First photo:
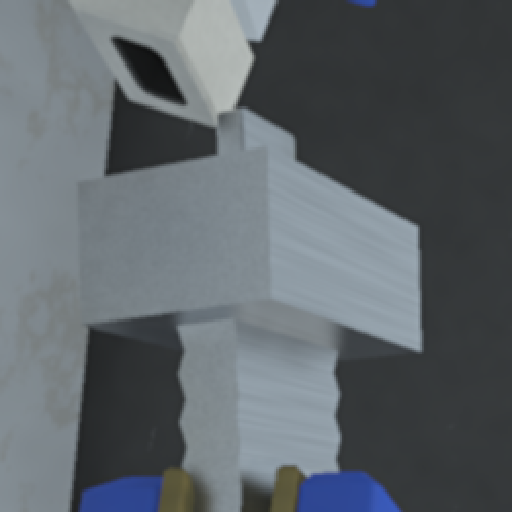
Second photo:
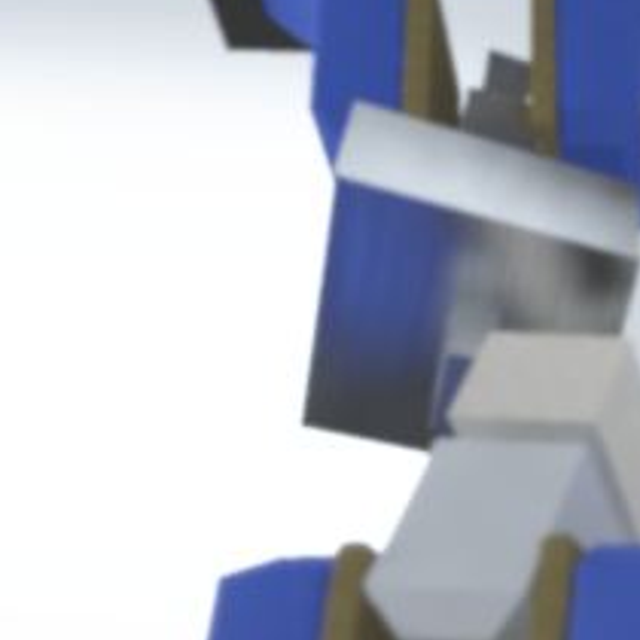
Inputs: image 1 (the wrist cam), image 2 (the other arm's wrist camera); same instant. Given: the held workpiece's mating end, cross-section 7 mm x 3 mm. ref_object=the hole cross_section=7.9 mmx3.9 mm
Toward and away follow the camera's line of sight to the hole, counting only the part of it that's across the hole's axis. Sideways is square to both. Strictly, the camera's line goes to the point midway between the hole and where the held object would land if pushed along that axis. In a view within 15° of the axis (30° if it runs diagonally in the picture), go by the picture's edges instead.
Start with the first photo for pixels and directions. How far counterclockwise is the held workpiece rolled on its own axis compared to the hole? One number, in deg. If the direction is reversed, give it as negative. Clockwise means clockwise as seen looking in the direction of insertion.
26.3
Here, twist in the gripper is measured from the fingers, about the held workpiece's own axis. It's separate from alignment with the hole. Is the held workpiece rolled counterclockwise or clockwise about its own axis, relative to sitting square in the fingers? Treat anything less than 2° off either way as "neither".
counterclockwise
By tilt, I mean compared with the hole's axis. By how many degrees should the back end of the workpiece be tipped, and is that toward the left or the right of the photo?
19.9°, toward the left.
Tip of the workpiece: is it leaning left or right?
Left.
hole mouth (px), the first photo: [150, 72]
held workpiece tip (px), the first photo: [256, 125]
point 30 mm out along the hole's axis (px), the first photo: [20, 382]
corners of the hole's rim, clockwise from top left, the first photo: [109, 35], [157, 50], [187, 106], [144, 92]
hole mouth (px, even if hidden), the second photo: [591, 407]
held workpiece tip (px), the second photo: [461, 398]
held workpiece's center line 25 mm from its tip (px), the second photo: [484, 231]
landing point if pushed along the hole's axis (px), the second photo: [455, 410]
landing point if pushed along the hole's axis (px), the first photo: [261, 113]
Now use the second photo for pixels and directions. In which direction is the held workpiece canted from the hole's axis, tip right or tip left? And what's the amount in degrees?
9.5° right
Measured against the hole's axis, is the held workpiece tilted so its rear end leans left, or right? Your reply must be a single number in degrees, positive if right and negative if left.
-9.5
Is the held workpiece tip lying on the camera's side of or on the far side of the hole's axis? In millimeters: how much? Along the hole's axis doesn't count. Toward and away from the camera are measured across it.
6.0 mm to the far side
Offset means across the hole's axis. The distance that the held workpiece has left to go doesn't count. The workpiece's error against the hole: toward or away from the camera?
Away
